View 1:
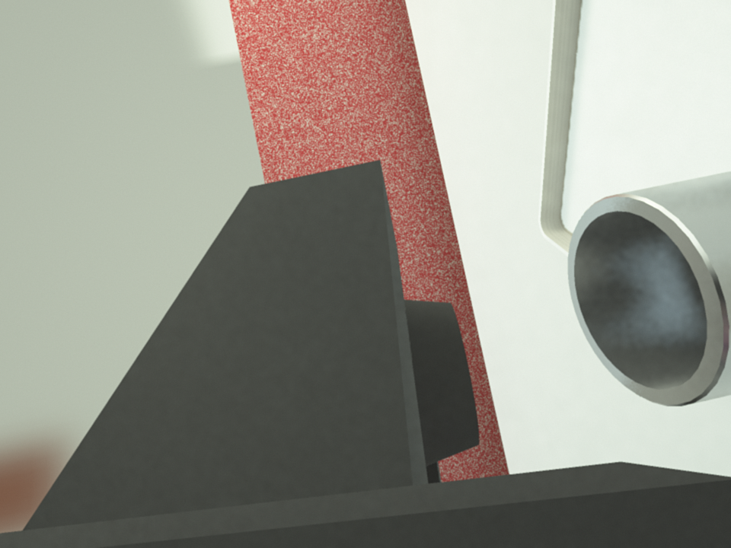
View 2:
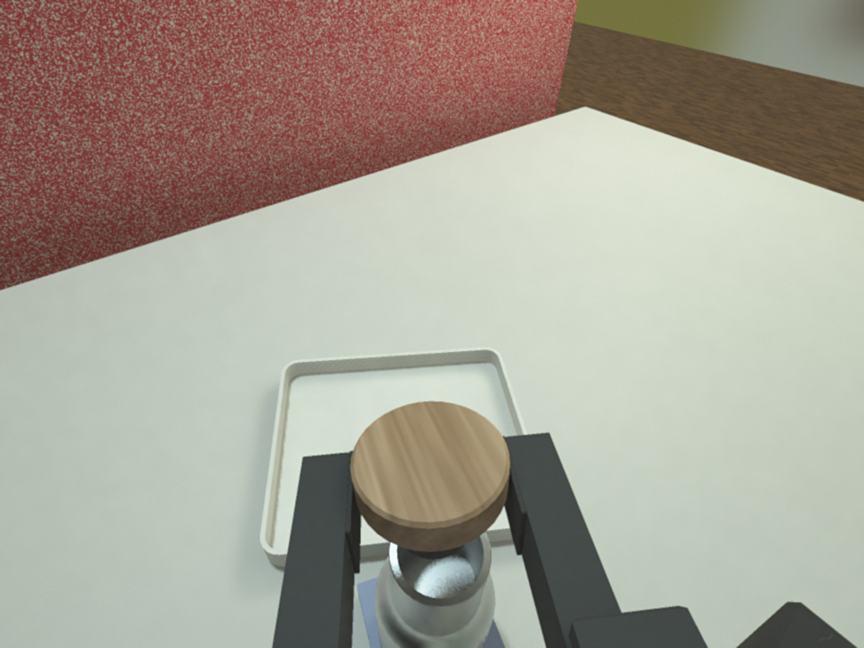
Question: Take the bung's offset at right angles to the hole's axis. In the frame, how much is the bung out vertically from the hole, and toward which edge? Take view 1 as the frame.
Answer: 5.9 mm, toward the bottom edge
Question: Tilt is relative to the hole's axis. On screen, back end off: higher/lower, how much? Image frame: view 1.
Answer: Higher, 3.6°
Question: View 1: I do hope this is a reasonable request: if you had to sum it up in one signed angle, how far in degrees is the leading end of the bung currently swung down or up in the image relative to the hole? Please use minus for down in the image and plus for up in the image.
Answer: -3.6°
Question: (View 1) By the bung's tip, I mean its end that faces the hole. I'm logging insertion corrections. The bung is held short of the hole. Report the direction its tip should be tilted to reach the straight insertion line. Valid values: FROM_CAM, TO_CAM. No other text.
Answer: FROM_CAM
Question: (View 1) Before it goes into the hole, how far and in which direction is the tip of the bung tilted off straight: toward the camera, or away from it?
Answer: 8.3° toward the camera
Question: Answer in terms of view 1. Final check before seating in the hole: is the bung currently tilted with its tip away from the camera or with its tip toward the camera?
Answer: It is tilted with its tip 8.3° toward the camera.
